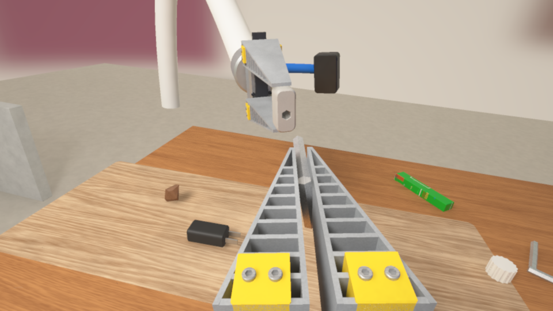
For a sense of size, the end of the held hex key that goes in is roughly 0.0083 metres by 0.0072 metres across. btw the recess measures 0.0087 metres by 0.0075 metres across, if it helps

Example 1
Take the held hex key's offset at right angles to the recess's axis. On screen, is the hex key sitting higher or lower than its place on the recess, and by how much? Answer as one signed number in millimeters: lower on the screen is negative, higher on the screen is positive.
-3.0 mm
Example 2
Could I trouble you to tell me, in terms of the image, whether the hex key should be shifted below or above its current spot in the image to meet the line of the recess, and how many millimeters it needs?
Above, 3.0 mm
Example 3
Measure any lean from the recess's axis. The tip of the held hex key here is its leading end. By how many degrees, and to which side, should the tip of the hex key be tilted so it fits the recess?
14° to the left
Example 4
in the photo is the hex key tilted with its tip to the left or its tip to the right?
right
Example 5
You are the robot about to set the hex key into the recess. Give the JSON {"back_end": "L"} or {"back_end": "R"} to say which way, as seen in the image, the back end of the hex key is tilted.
{"back_end": "L"}
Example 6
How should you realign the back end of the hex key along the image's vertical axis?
Tilt it down
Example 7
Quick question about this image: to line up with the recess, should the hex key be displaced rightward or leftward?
It should be displaced rightward.
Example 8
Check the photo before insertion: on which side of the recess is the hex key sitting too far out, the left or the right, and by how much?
The left, 3.2 mm
